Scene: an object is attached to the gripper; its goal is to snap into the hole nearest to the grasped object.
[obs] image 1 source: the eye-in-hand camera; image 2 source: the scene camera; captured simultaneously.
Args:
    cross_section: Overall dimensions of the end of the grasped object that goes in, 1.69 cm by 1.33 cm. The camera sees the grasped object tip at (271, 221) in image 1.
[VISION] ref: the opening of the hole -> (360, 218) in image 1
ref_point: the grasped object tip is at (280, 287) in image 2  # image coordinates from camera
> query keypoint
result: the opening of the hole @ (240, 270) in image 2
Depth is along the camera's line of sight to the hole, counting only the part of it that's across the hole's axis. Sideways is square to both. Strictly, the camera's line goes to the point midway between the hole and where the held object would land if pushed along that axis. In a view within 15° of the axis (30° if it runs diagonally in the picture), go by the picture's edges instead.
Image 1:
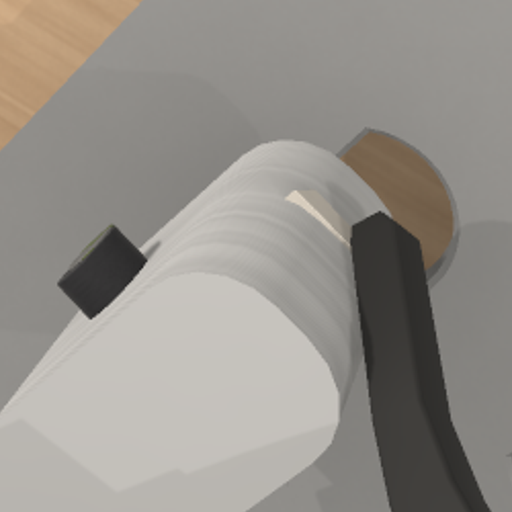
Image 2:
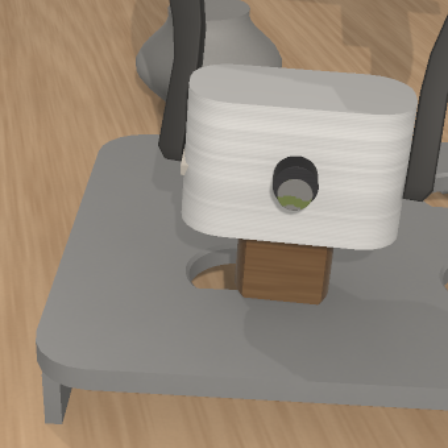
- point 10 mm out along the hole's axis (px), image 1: (343, 262)
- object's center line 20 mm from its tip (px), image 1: (213, 320)
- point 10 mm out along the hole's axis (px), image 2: (241, 224)
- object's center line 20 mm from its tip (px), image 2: (291, 189)
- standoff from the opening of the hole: 1 mm
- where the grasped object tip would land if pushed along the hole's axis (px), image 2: (280, 290)
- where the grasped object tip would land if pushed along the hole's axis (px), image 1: (273, 219)
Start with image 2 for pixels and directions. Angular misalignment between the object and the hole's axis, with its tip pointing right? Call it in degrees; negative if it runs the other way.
-3
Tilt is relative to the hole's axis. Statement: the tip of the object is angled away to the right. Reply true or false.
false
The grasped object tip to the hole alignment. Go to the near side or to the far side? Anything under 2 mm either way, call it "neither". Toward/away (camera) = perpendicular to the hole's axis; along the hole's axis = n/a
far side
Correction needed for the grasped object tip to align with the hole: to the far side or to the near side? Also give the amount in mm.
6 mm to the far side
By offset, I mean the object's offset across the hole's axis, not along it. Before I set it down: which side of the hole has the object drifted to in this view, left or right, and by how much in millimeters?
Right, 7 millimeters
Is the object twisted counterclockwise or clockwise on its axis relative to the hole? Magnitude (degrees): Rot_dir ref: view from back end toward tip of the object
1° clockwise
